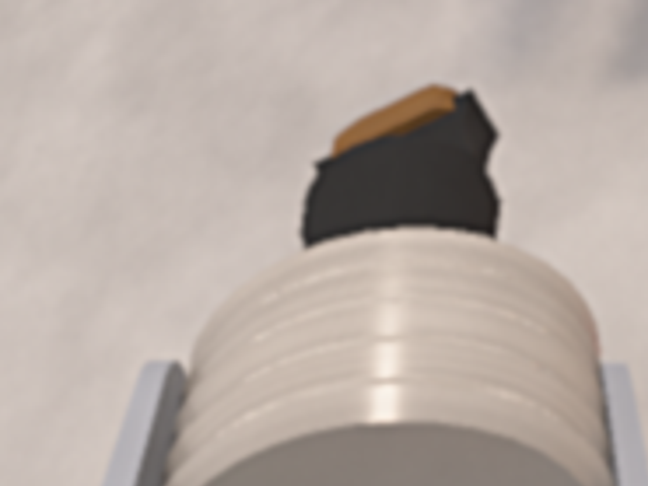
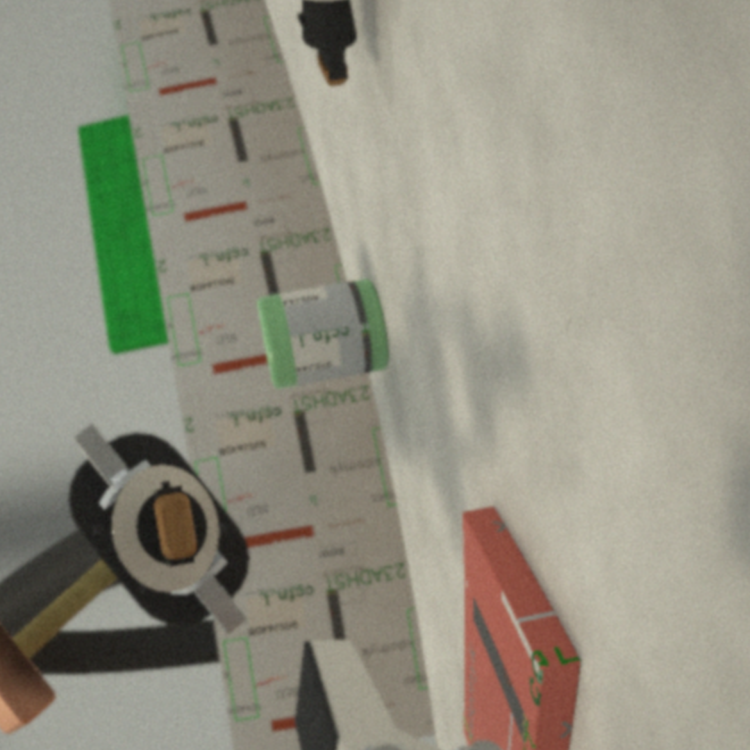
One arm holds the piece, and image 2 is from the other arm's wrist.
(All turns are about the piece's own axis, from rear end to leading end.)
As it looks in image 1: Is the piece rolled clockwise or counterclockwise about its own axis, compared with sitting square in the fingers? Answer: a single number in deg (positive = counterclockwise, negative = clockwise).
29

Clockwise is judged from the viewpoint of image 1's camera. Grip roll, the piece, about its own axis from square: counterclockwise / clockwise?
counterclockwise
